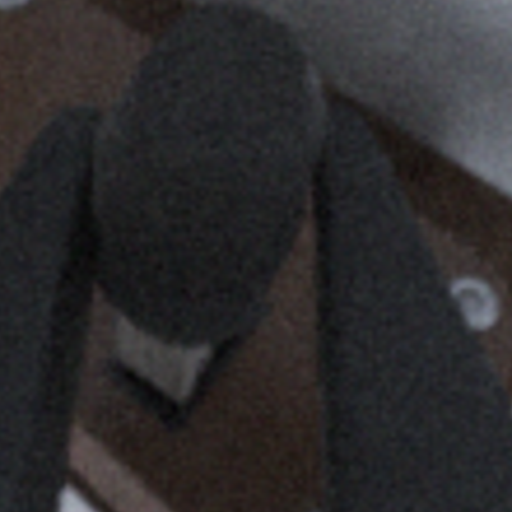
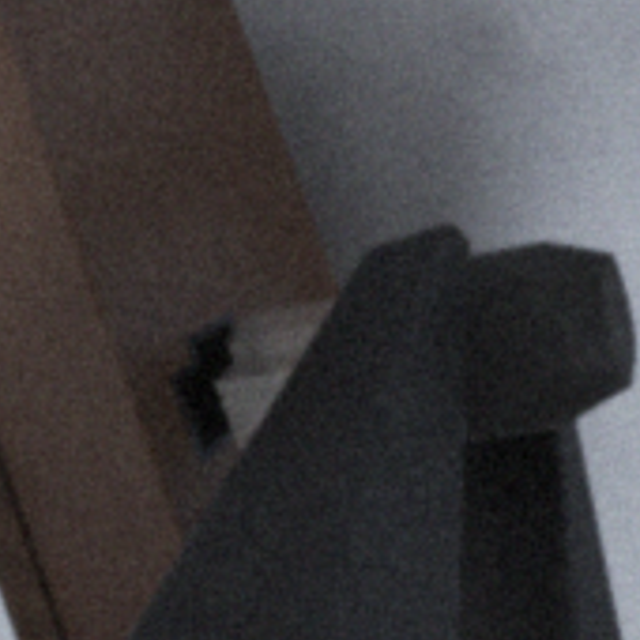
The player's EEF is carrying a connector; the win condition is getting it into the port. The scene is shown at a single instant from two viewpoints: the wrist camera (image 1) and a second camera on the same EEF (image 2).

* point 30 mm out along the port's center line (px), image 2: [499, 309]
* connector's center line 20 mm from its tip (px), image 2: [445, 346]
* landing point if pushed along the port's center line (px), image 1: [189, 338]
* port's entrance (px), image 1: [189, 338]
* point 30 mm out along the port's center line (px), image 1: [166, 148]
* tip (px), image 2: [257, 379]
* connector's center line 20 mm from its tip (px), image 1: [203, 207]
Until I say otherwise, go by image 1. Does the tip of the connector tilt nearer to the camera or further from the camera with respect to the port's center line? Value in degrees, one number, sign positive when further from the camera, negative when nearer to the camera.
+3
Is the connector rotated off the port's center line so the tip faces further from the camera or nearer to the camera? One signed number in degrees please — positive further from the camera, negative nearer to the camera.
+3
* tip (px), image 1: [187, 322]
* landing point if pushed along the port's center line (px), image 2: [231, 386]
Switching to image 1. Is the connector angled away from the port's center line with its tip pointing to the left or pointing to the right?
left
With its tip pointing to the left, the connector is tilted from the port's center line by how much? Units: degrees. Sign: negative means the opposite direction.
+6
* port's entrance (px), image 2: [231, 385]
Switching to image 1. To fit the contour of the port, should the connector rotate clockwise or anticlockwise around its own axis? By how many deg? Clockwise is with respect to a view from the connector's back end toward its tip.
7° clockwise
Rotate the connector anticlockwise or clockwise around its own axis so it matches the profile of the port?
clockwise
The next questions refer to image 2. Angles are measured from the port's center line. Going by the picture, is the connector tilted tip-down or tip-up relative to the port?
tip-up
